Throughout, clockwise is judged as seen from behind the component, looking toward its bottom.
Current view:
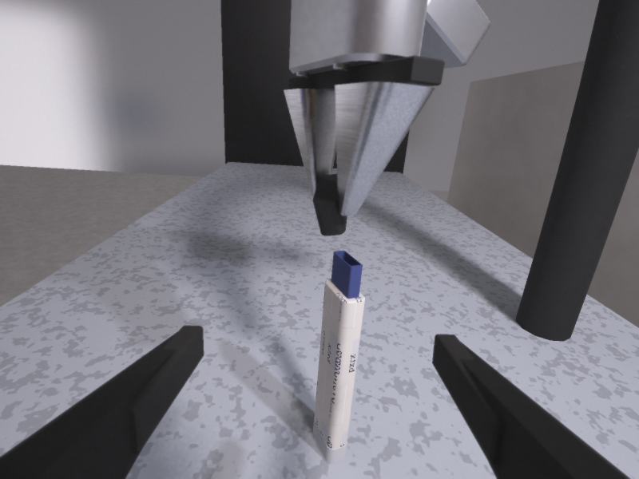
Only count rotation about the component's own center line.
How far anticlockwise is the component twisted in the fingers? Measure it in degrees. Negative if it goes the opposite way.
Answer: -34
